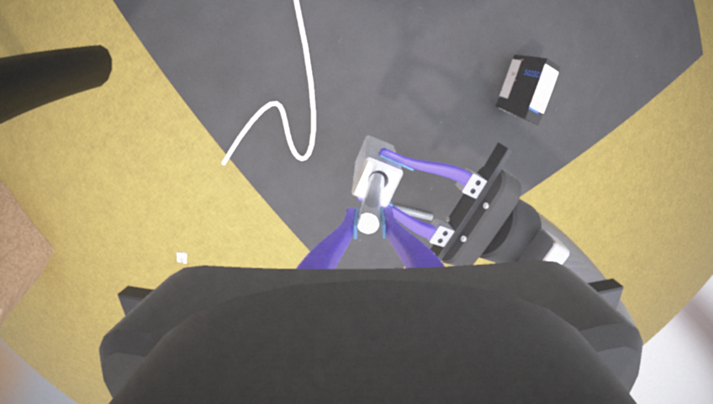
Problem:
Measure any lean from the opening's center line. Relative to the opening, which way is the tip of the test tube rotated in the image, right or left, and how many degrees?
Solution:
Right, 5 degrees

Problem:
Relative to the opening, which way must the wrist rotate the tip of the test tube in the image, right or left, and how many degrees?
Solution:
Left, 5 degrees

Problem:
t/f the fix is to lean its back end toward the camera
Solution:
false

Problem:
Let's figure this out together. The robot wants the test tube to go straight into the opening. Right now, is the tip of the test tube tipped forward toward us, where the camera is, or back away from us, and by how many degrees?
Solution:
Back away from us, 3 degrees.

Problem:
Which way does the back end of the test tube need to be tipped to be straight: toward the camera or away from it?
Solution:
The back end needs to be tipped away from the camera.

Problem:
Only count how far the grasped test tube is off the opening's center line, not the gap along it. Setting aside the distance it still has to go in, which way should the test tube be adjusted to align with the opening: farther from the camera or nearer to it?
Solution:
Farther

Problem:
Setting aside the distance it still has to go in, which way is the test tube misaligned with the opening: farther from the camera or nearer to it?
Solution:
Nearer
